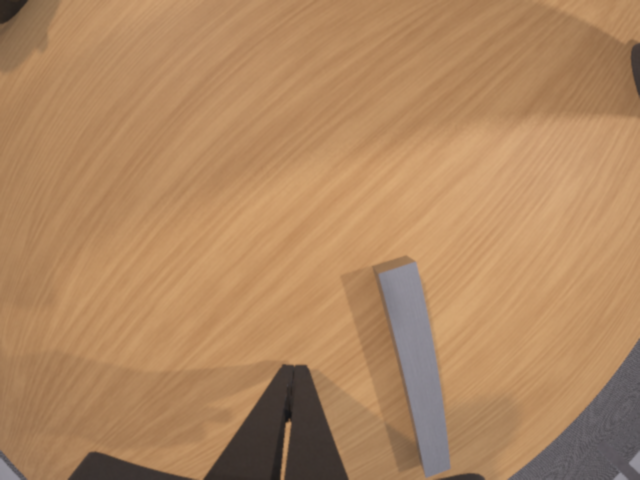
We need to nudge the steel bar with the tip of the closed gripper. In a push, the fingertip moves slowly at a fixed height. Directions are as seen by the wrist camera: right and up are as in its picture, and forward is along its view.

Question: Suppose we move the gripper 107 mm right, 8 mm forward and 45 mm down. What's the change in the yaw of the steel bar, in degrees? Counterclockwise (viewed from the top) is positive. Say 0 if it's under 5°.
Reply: 25

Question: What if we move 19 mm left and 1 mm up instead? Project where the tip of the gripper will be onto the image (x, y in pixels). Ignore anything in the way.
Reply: (256, 366)
